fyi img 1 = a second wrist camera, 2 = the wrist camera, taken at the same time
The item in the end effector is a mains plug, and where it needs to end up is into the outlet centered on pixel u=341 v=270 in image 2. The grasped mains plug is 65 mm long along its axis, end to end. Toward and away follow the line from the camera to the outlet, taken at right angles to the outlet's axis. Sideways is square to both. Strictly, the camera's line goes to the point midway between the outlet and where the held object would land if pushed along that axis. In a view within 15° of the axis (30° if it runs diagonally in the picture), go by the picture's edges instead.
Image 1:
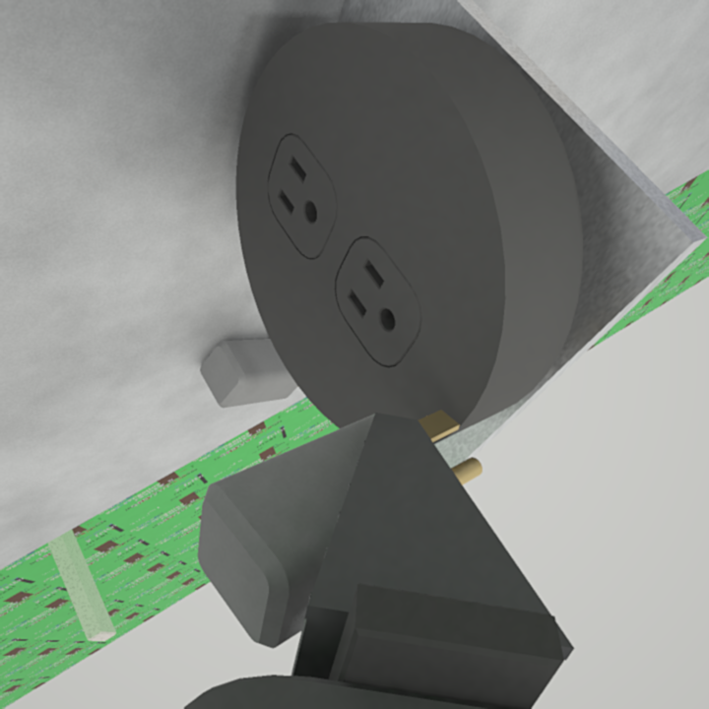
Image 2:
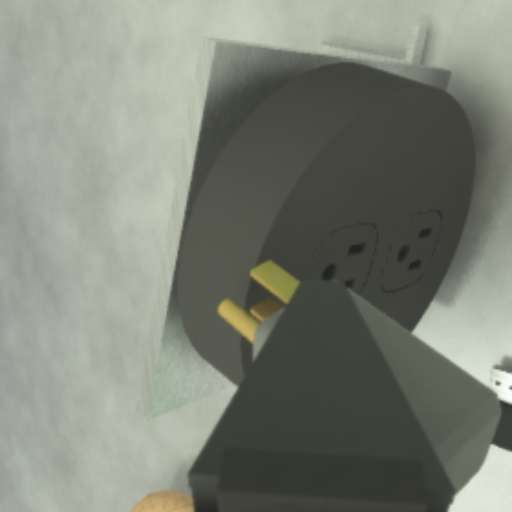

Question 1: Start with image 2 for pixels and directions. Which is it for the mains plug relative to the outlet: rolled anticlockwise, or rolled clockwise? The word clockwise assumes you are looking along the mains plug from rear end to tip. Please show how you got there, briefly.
Across its tip, its midline runs from (217, 310) to (268, 280)
Matched to the outlet, that would run from (218, 301) to (266, 289)
So it's rolled about 19° anticlockwise
=> anticlockwise
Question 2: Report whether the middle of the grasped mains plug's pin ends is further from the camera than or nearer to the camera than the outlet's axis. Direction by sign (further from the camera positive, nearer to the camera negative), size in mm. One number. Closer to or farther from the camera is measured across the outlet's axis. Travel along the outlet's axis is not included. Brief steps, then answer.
Image 2: tip at (243, 294), outlet at (341, 270)
Image 1: tip at (458, 450), outlet at (375, 303)
Let g be the gap along the axis, d the offset away from image 2's camera, and s the offset downward in image 2
s ≈ 19.8 mm
In image 2 it looks -18.1 mm out along the axis: 0.87 g + 0.5 d - 0.03 s = -18.1
In image 1 it looks 40.6 mm across the axis (down is positive): -1.0 d + 0.01 s = 40.6
Solving: g = 3.1 mm, d = -40.4 mm
=> -40.4
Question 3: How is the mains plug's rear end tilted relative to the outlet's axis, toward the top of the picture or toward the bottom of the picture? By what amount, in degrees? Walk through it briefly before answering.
Tip at (243, 294)
50 mm back along its center line: (398, 421)
If it were straight, that would be at (406, 406)
The difference has a component of 16.8 px toward the bottom of the picture
At about 4.94 px/mm, that's 16.8 / 4.94 = 3.4 mm
Its rear end leans asin(3.4 / 50) = 4° that way, so its tip points toward the top of the picture
=> 4 deg down
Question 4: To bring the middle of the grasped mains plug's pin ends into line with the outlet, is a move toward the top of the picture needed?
yes
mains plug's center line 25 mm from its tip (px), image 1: (385, 489)
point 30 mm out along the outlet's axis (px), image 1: (281, 331)
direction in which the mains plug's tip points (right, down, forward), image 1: [0.75, -0.25, 0.62]
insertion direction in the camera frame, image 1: [0.78, -0.27, 0.56]
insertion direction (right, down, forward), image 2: [-0.71, -0.39, 0.59]
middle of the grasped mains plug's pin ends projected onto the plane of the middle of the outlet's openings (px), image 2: (235, 289)
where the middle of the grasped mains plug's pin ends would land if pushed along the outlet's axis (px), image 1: (467, 446)
